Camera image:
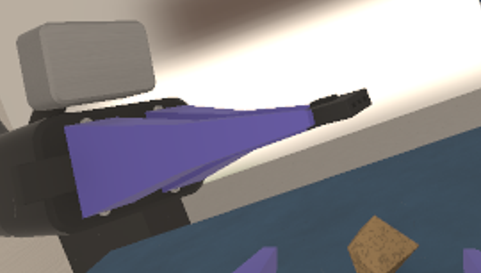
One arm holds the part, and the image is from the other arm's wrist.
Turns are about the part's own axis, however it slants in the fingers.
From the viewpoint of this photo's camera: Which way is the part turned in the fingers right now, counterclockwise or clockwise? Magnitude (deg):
Counterclockwise, 11°
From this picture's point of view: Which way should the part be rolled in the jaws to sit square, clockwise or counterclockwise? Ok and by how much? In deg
Clockwise, 11°
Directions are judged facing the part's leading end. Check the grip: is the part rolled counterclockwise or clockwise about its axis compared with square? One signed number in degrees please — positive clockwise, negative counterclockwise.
-11
